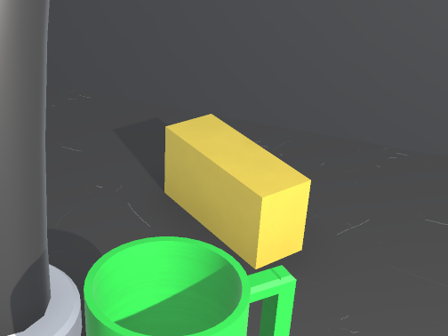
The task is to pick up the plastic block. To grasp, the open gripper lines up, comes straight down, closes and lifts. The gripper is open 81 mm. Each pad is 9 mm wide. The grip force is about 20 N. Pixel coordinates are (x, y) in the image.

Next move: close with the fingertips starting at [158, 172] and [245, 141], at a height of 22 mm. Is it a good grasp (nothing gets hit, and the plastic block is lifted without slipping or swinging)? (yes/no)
yes
